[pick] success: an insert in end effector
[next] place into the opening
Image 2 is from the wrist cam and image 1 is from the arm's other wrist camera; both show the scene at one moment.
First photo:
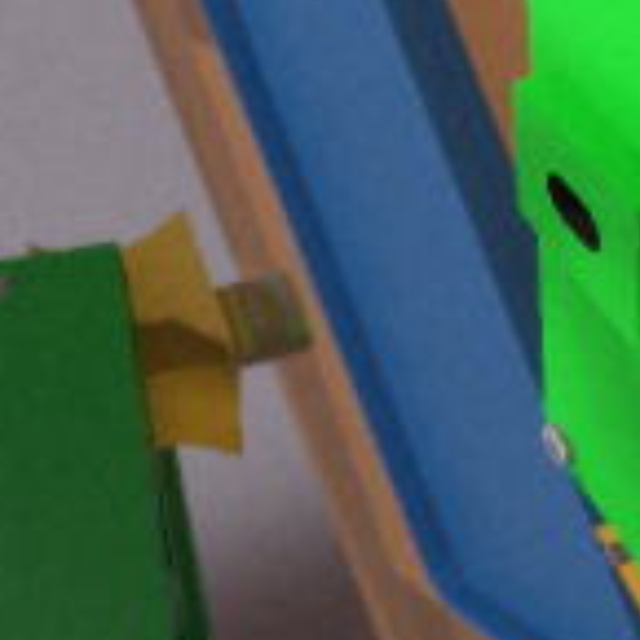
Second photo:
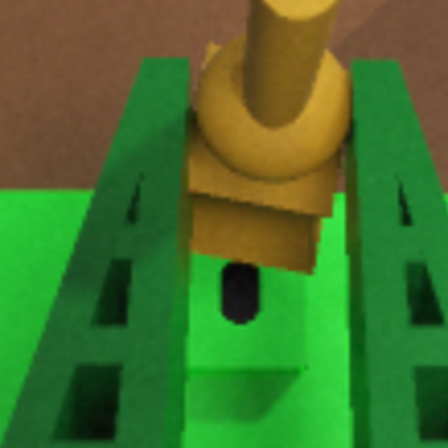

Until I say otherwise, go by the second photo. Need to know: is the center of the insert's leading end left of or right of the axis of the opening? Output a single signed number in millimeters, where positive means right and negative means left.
+2
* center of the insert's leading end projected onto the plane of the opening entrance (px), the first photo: [574, 201]
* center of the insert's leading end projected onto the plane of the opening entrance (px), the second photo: [252, 292]
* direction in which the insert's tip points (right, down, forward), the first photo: [0.97, -0.23, 0.04]
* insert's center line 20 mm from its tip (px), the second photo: [267, 137]
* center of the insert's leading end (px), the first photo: [299, 310]

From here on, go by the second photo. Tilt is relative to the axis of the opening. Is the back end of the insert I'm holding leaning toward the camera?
No.

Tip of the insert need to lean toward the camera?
No
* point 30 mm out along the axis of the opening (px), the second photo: [236, 209]

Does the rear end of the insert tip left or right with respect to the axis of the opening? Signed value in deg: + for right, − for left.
+6

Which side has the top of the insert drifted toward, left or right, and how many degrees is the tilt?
Right, 6°
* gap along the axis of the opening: 26 mm
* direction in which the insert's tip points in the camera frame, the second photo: [-0.11, 0.46, 0.88]
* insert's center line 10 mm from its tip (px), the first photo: [188, 337]
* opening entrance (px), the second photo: [240, 290]
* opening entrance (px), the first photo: [573, 212]

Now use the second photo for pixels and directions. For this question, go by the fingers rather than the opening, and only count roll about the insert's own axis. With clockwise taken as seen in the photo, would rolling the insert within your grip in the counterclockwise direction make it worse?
No

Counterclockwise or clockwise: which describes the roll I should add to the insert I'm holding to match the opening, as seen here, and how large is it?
Counterclockwise, 9°.

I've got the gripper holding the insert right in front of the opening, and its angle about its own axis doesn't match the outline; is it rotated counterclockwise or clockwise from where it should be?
It's rotated 9° clockwise from where it should be.
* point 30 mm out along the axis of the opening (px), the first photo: [261, 336]
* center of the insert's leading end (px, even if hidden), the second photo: [250, 222]

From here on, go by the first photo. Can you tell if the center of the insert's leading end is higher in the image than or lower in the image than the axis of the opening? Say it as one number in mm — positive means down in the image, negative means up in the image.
-1
